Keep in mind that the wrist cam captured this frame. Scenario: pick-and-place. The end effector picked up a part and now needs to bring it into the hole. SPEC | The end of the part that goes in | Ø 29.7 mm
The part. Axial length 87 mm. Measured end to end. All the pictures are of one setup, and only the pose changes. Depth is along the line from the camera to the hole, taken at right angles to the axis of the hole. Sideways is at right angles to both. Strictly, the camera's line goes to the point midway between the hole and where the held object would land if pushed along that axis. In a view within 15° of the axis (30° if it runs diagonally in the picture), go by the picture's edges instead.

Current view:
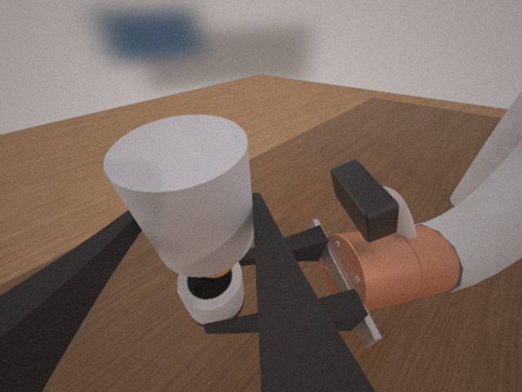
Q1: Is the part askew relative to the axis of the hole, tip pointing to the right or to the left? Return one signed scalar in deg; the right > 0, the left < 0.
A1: 1.8
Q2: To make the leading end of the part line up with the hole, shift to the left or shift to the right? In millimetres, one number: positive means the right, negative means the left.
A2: -7.1
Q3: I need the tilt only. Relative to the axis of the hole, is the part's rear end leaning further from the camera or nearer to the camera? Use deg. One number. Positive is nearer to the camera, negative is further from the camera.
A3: 1.0
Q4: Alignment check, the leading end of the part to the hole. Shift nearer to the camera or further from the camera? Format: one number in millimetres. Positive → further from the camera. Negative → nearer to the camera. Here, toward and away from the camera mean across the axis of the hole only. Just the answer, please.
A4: -2.2

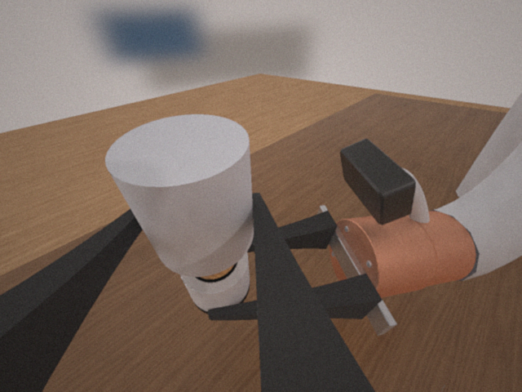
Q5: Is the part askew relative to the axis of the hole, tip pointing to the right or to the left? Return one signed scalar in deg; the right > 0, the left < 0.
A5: 0.3
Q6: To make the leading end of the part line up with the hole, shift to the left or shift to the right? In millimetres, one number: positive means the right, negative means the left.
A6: -0.1
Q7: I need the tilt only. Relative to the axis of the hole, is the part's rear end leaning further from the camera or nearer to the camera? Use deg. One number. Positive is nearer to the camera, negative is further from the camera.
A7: -0.2
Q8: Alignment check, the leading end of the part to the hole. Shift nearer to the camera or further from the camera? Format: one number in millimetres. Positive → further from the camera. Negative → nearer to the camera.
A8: -0.2

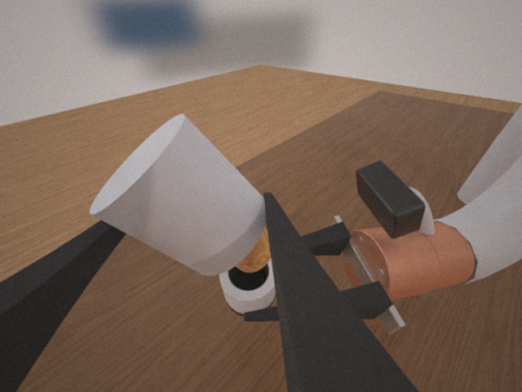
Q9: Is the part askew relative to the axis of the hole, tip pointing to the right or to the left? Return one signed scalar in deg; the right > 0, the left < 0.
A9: 34.3
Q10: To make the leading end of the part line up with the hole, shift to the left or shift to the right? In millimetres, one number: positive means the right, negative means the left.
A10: -6.0
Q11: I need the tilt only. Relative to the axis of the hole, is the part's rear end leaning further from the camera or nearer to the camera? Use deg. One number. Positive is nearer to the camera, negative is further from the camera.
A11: -3.7
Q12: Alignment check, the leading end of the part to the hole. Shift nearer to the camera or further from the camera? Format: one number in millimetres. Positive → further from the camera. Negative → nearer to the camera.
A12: 5.1

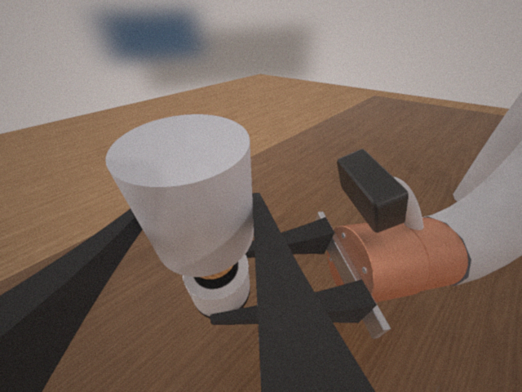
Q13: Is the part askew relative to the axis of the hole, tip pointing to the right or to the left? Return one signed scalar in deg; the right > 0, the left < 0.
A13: 0.0
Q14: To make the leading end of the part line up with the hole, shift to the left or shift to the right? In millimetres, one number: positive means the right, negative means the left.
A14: 0.0
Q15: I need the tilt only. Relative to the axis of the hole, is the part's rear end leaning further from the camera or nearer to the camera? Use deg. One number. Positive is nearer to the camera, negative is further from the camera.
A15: 0.0
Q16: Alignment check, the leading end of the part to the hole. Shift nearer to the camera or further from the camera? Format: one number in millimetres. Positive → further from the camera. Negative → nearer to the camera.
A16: 0.0

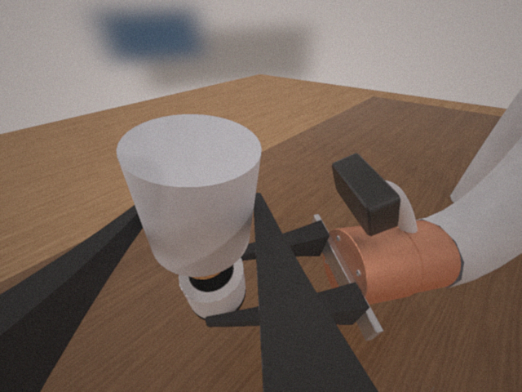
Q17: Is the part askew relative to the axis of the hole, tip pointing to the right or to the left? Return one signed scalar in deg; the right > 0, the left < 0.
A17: -6.6
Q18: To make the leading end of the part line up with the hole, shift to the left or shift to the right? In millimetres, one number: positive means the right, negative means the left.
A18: 2.0

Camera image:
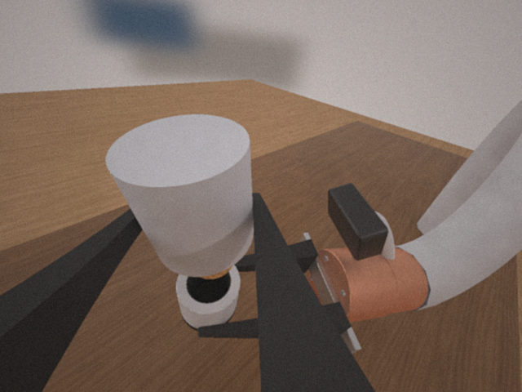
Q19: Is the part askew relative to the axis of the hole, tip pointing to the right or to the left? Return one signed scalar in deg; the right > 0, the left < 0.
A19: 9.1
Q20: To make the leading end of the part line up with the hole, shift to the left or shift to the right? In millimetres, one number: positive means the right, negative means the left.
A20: -2.9
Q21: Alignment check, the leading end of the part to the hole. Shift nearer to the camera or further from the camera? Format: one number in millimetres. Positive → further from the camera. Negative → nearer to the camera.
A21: -3.0

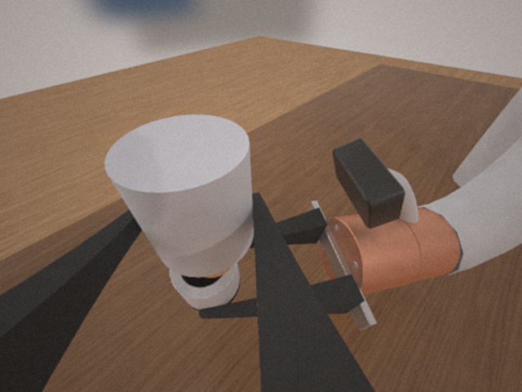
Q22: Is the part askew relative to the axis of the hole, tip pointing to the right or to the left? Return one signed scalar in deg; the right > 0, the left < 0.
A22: -1.9
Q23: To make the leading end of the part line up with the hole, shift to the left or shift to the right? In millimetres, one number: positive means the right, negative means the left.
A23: -7.9
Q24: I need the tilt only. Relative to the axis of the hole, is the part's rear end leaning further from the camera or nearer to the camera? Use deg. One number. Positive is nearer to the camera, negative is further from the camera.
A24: -4.9

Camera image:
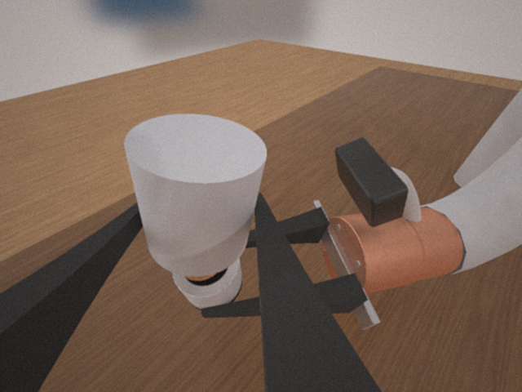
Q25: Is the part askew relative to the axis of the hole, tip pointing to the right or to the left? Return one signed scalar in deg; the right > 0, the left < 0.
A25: -13.4
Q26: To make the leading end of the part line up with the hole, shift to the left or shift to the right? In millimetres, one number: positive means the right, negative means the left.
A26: 3.1
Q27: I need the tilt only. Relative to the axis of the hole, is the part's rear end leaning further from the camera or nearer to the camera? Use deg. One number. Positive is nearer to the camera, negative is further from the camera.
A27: -2.2
